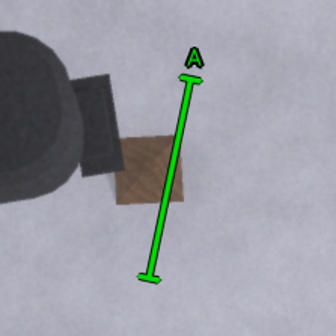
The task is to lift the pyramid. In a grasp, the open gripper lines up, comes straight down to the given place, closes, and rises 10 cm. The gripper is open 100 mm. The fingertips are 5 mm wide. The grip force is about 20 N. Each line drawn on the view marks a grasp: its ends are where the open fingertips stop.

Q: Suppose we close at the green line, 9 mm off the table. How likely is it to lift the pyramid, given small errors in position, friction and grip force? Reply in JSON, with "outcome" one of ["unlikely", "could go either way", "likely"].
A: {"outcome": "unlikely"}
